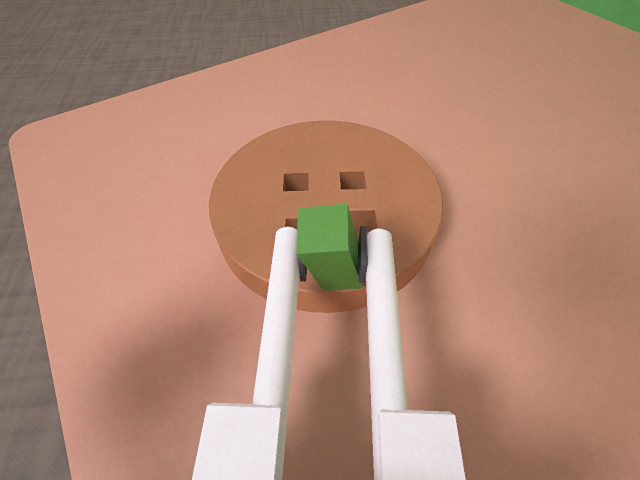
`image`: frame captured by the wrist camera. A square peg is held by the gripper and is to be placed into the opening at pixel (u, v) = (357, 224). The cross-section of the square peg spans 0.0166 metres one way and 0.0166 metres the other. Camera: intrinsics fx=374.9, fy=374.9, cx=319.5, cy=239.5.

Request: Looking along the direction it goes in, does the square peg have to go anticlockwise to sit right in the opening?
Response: Yes
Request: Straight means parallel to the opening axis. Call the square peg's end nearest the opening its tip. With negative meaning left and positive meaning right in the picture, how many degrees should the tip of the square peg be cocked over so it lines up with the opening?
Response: -10°
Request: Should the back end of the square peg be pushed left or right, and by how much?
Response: Right, 10°
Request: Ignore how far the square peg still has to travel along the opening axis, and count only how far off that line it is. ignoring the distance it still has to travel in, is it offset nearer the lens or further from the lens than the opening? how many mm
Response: nearer the lens, 30 mm
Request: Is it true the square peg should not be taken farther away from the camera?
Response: No
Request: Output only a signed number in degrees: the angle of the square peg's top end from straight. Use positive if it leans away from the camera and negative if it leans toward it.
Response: -14
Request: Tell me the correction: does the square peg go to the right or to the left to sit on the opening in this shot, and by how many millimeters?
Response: To the right, 5 millimeters
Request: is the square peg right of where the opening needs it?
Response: no
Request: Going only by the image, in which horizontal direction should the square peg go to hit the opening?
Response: Rightward
